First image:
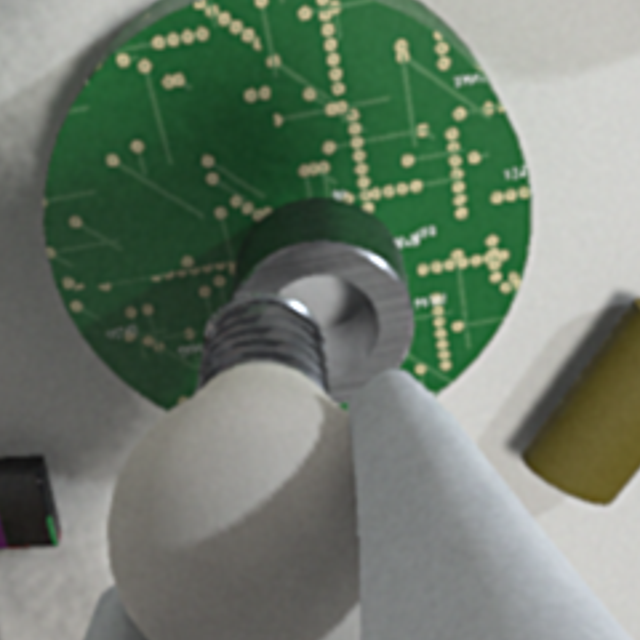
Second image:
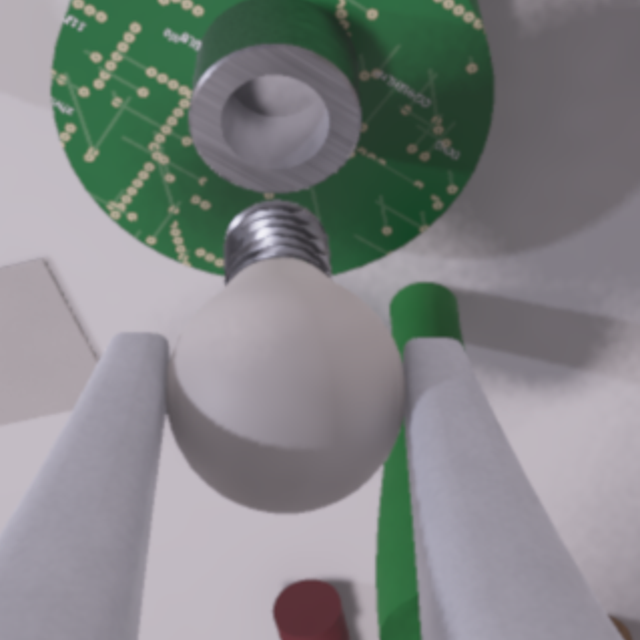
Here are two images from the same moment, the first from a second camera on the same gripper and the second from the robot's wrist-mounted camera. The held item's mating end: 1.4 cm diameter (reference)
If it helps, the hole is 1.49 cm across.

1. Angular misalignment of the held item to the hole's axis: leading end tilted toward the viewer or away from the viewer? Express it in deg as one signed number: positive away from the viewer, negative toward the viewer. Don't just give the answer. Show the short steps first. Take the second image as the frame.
Leading end at (275, 242)
30 mm back along its center line: (285, 390)
If it were straight, that would be at (270, 403)
The difference has a component of 12.8 px toward the viewer
At about 6.45 px/mm, that's 12.8 / 6.45 = 2.0 mm
Its rear end leans asin(2.0 / 30) = 4° that way, so its leading end points away from the viewer
Final answer: 4
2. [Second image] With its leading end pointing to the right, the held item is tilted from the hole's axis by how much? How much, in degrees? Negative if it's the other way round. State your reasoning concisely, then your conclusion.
Leading end at (275, 242)
30 mm back along its center line: (285, 390)
If it were straight, that would be at (270, 403)
The difference has a component of 14.5 px to the right
At about 8.91 px/mm, that's 14.5 / 8.91 = 1.6 mm
Its rear end leans asin(1.6 / 30) = 3° that way, so its leading end points to the left
Final answer: -3
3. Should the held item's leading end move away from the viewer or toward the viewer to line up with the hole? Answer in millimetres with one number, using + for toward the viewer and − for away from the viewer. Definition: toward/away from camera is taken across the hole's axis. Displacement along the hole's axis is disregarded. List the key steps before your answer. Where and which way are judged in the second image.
The second image: leading end at (275, 242), hole at (274, 123)
The first image: leading end at (264, 342), hole at (321, 329)
Let g be the gap along the axis, d the offset away from the second image's camera, and s the offset to the right in the second image
s ≈ 0.7 mm
In the second image it looks 15.5 mm out along the axis: 0.52 g + 0.85 d = 15.5
In the first image it looks 1.3 mm out along the axis: 0.47 g - 0.68 d + 0.56 s = 1.3
Solving: g = 15.0 mm, d = 9.0 mm
Final answer: 9.0
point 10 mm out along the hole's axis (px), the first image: (322, 368)
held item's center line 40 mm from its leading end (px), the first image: (255, 614)
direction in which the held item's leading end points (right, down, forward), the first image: [-0.01, -0.60, 0.80]
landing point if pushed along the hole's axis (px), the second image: (277, 179)
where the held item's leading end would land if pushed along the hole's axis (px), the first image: (267, 284)
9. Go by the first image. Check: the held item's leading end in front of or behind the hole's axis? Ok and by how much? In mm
in front, 6.2 mm
